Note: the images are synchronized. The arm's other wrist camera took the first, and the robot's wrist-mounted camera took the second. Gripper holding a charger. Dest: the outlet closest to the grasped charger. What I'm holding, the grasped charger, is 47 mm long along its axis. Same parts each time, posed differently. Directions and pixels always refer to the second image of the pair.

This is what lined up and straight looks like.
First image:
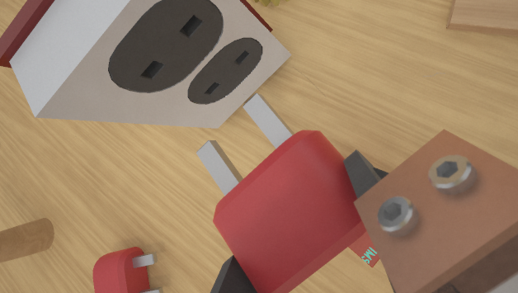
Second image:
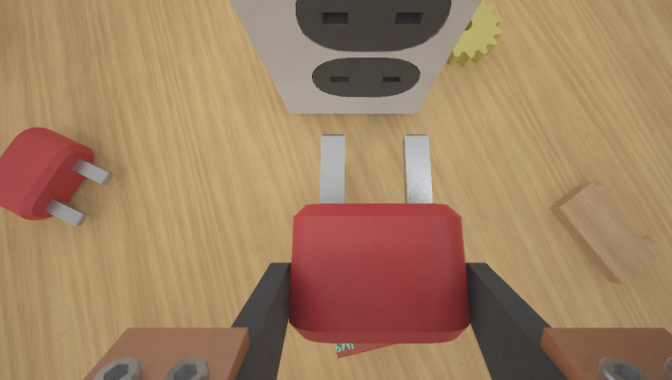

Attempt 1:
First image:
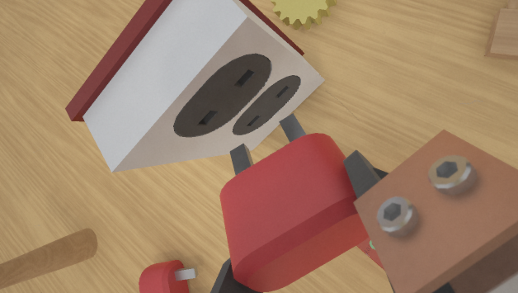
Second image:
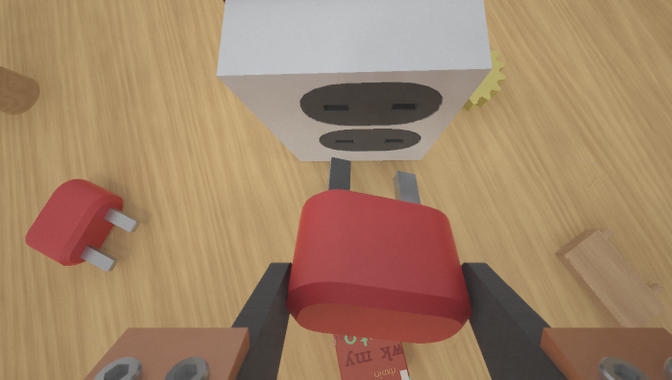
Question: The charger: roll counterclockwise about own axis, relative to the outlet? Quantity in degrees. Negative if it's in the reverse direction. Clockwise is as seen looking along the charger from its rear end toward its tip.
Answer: -18
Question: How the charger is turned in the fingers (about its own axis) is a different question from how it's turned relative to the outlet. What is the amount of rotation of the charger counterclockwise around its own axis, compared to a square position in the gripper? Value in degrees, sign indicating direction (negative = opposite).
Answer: -15
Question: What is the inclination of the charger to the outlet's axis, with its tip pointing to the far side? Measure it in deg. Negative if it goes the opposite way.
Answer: 34
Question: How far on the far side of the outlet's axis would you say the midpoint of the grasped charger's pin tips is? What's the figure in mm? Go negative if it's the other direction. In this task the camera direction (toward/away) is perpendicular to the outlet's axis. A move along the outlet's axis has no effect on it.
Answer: 6.2
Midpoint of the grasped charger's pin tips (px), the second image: (372, 168)
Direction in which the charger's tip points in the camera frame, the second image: [0.02, -0.67, 0.74]

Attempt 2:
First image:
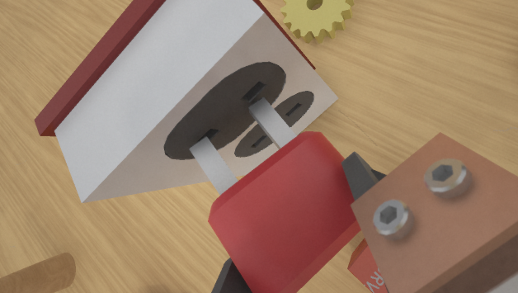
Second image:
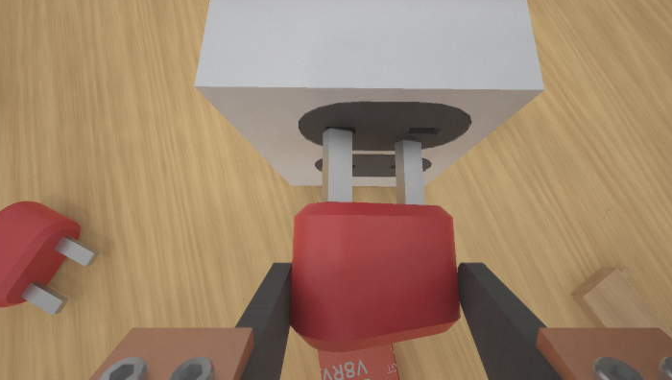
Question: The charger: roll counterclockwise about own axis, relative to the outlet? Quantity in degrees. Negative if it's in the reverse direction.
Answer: -27
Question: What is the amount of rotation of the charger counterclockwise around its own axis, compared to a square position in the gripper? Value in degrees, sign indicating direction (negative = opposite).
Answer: -27
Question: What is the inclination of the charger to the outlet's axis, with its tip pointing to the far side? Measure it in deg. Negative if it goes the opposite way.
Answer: -4
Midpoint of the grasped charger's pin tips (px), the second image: (374, 136)
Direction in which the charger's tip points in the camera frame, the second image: [0.00, -0.97, 0.24]

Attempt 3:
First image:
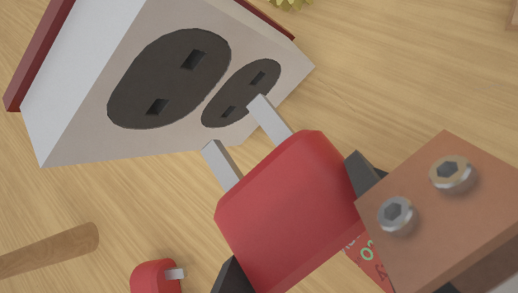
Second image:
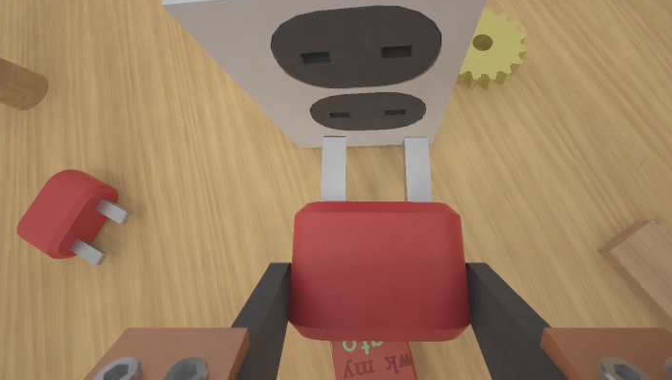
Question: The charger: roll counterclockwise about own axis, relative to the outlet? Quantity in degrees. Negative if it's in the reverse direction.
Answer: -8
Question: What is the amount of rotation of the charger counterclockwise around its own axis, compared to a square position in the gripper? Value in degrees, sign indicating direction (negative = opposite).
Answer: 0
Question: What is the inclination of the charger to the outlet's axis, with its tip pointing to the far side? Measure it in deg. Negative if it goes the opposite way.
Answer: 0
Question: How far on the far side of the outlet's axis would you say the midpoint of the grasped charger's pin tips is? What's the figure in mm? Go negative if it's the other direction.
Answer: 7.9
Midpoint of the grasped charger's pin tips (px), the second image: (374, 138)
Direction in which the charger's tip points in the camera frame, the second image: [0.01, -0.96, 0.30]
